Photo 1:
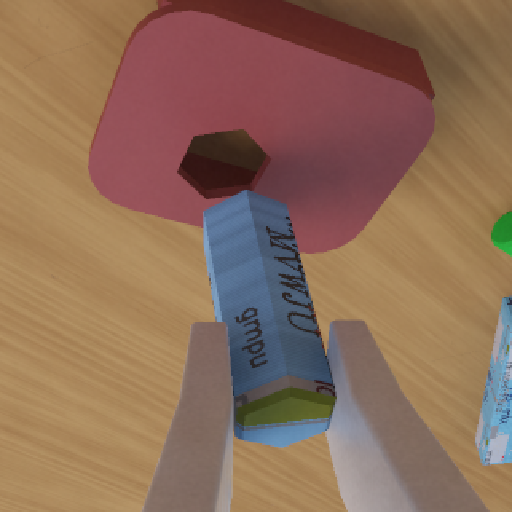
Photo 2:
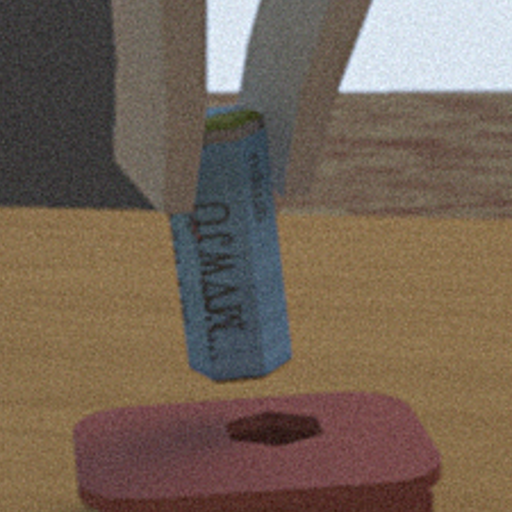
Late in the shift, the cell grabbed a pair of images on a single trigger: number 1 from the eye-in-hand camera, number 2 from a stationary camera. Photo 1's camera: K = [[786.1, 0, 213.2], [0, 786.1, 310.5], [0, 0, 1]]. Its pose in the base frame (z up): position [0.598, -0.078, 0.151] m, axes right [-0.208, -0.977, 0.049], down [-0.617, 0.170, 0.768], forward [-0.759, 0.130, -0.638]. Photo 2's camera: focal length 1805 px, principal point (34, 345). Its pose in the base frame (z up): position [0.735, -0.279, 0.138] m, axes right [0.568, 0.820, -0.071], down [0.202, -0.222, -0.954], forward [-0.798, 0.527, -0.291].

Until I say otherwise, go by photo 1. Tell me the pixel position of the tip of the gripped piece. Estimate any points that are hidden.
(243, 220)
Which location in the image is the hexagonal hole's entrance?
(223, 165)
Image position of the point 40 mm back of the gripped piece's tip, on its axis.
(276, 378)
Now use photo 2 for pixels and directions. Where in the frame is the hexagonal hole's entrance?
(273, 428)
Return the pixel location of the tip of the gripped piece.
(241, 368)
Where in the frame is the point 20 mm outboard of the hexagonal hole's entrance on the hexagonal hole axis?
(270, 327)
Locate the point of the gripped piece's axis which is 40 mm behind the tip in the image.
(215, 165)
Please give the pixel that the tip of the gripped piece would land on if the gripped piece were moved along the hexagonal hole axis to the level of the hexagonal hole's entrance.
(243, 423)
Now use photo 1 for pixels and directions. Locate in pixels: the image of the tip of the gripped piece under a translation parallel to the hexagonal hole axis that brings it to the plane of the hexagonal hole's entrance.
(239, 185)
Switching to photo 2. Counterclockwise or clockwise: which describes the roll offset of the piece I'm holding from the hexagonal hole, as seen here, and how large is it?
Counterclockwise, 22°.
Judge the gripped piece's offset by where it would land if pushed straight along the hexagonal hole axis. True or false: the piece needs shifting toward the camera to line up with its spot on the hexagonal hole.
True
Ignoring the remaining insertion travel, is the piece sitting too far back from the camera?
Yes.
